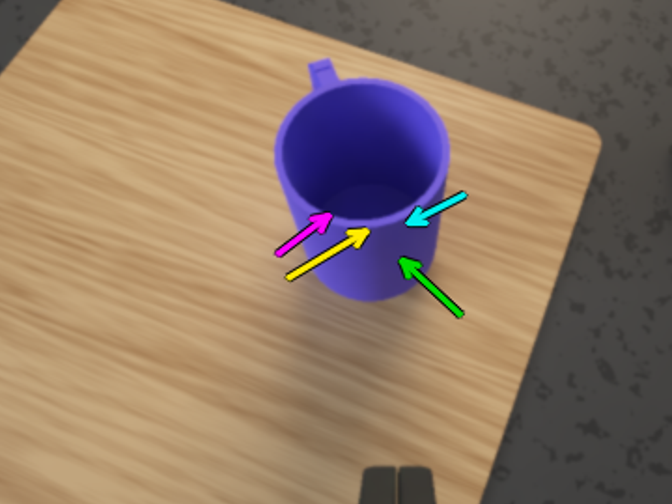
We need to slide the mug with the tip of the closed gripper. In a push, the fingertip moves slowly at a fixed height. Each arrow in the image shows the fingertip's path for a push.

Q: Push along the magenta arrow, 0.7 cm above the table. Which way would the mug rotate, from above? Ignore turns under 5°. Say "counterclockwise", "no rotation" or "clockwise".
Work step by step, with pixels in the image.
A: The push goes from (278, 253) to (328, 215).
In the image, it goes mostly right.
The center of mass is at (364, 198). Projected to the push's height, it's at (367, 226).
The push's line passes above the center of mass.
Pushing right, above the center of mass, turns it clockwise.
Answer: clockwise
